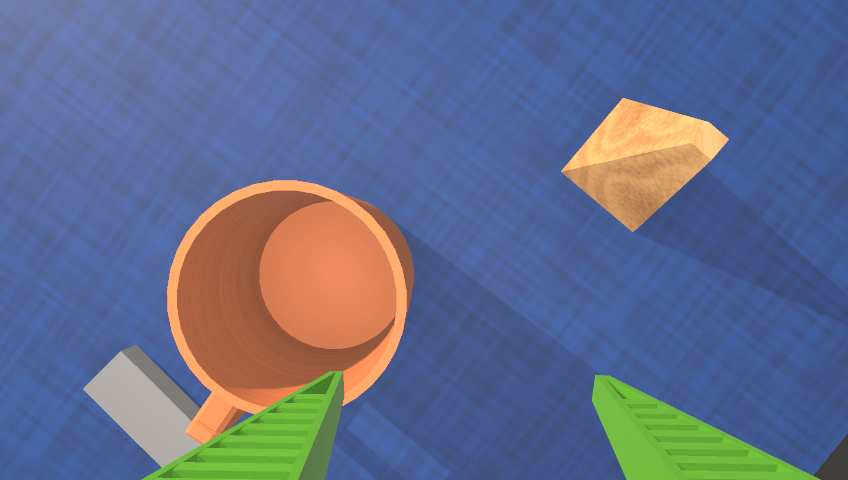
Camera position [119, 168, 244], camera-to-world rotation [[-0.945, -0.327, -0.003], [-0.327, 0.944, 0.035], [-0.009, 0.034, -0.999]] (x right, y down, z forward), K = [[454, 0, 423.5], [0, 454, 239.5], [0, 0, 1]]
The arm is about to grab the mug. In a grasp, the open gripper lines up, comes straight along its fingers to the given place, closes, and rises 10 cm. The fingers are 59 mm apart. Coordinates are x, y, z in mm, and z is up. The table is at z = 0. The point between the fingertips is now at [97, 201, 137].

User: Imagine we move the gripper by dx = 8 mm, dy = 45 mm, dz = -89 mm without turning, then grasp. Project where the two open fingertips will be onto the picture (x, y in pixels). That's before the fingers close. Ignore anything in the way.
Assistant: [330, 401] and [466, 403]

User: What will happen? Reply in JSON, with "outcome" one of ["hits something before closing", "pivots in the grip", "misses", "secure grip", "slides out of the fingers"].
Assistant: {"outcome": "misses"}

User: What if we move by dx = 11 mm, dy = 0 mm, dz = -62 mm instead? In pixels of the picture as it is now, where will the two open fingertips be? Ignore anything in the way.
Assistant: [346, 315] and [504, 317]

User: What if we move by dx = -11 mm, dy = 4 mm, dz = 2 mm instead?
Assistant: [382, 420] and [637, 424]
